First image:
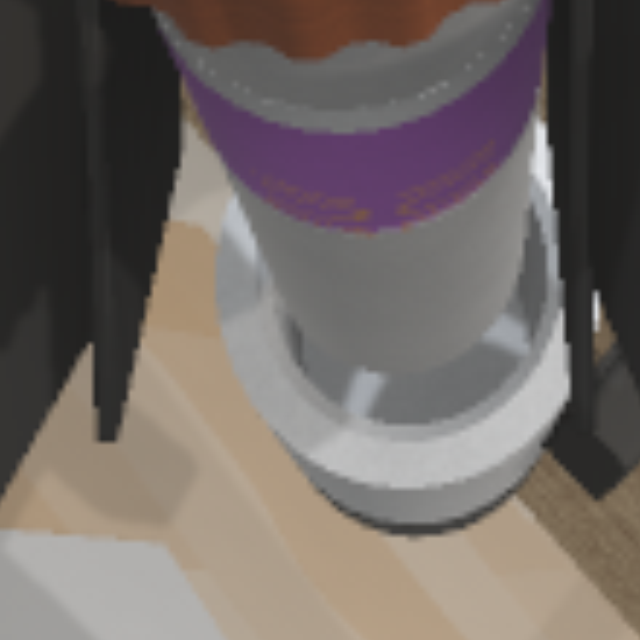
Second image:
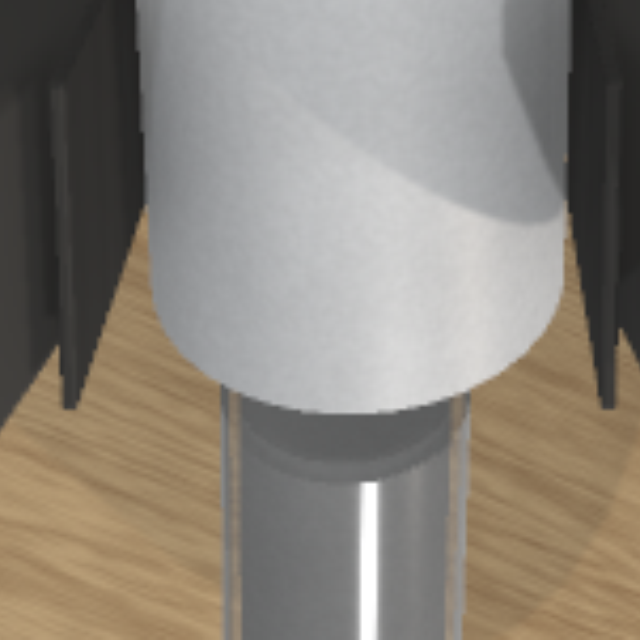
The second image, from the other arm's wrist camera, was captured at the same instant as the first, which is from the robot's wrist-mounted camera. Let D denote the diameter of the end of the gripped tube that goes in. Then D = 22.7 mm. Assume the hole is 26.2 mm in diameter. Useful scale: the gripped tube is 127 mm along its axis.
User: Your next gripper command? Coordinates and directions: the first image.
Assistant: It's lined up and straight, so slide it straight in.
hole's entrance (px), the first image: [409, 267]
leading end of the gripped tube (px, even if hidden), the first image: [397, 235]
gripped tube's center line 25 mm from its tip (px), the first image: [387, 174]
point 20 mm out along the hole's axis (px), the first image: [406, 230]
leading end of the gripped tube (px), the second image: [346, 376]
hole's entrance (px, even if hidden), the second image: [358, 260]
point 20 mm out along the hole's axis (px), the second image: [361, 449]
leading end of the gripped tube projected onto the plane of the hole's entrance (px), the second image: [344, 260]
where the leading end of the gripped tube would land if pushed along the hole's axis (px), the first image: [399, 257]
